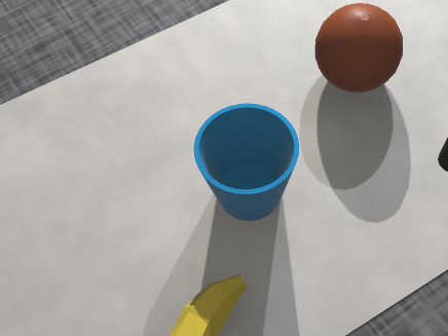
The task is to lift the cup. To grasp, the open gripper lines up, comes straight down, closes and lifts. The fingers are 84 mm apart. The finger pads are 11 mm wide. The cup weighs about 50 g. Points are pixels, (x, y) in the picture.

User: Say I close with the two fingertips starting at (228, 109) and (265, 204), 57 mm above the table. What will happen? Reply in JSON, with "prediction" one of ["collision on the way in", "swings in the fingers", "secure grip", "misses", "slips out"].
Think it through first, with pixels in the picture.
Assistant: Way in: clear.
The fingers overlap it by 13 mm from their tips.
Width at the pads: 73 mm
Once gripped, the pads press on it about 10° from head-on.
Weight: about 50 g
Center of mass: (248, 172), 2 mm horizontally from the middle of where it's gripped
The pads can hold that.
Answer: {"prediction": "secure grip"}
